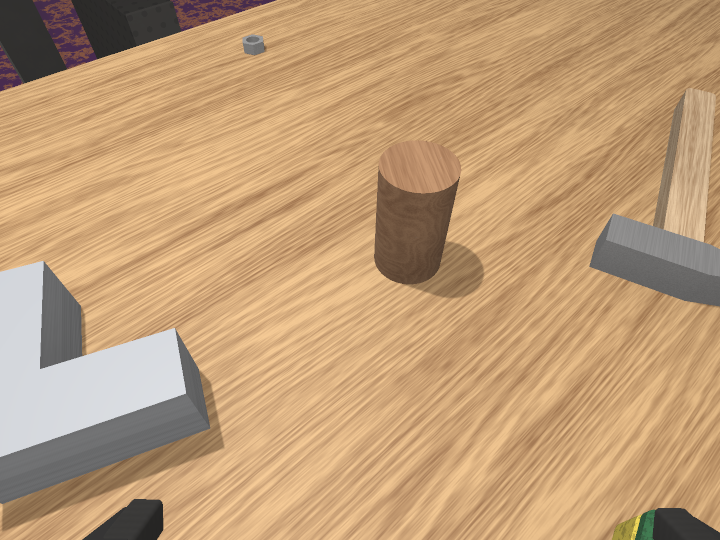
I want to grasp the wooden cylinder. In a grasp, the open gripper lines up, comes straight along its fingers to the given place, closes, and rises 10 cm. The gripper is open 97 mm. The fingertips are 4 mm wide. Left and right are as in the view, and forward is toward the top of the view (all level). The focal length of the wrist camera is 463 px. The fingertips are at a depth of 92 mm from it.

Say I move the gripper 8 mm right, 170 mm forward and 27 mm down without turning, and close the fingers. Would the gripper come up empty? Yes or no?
Yes

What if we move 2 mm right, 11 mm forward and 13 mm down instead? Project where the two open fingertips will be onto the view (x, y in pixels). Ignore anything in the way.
(200, 475) and (613, 482)

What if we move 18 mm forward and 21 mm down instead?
(208, 455) and (583, 461)

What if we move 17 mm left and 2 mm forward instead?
(80, 500) and (560, 508)

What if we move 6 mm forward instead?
(171, 482) and (640, 490)

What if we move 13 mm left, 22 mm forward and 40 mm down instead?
(183, 462) and (511, 467)

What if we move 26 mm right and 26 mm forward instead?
(304, 390) and (717, 397)

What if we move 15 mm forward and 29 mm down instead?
(212, 476) and (574, 482)
